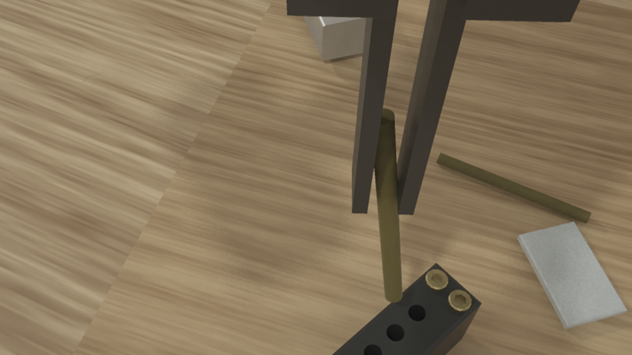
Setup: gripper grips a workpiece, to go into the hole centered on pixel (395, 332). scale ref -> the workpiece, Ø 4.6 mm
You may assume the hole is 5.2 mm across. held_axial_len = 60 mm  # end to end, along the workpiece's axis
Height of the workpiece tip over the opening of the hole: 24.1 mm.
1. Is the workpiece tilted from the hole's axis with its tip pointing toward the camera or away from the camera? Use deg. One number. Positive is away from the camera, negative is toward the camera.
-5
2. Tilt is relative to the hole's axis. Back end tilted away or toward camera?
away
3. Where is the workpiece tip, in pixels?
(393, 295)
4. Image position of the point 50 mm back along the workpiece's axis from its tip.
(384, 155)
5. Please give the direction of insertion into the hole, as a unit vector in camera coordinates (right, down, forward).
[-0.01, 0.58, 0.82]
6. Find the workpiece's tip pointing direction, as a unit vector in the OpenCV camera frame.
[0.12, 0.69, 0.72]
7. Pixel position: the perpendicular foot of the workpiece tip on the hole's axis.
(406, 297)
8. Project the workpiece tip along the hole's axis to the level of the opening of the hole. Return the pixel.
(384, 330)
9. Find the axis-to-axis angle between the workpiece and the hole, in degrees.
12 degrees
